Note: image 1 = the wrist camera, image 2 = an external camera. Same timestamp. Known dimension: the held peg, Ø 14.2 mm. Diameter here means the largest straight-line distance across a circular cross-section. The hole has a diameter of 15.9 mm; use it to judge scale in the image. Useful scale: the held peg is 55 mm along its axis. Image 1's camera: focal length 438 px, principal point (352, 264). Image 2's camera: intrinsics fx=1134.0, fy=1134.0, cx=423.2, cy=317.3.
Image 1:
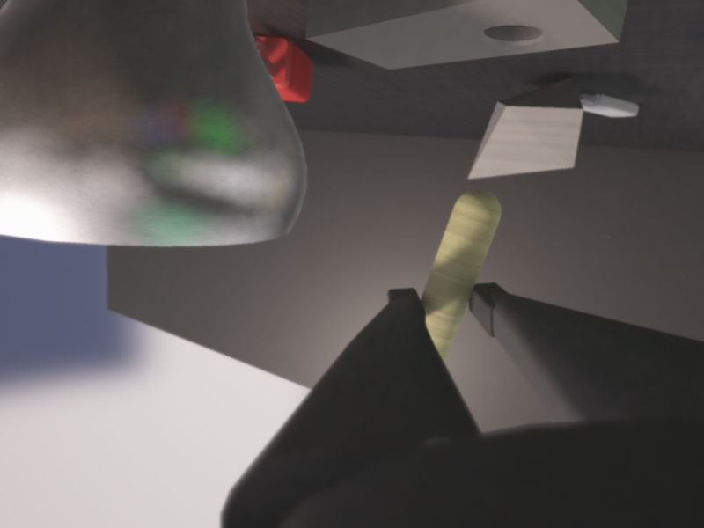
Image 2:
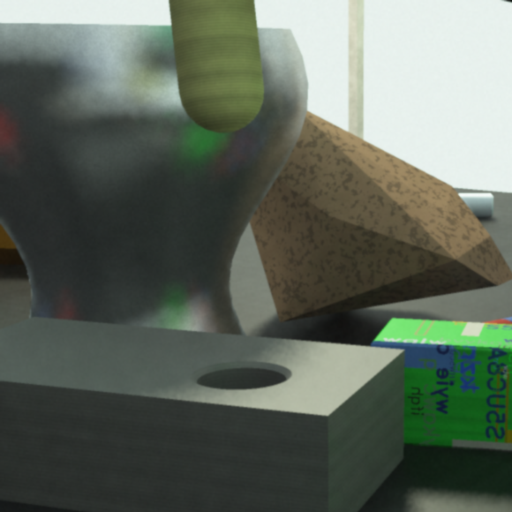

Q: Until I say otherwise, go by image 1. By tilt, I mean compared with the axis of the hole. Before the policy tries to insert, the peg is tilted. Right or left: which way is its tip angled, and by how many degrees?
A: Right, 11 degrees

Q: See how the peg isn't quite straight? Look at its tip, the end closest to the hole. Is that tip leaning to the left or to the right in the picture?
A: Right

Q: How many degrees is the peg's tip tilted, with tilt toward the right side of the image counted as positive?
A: 11°

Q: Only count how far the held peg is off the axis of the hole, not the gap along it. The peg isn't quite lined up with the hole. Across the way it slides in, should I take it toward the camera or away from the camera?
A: toward
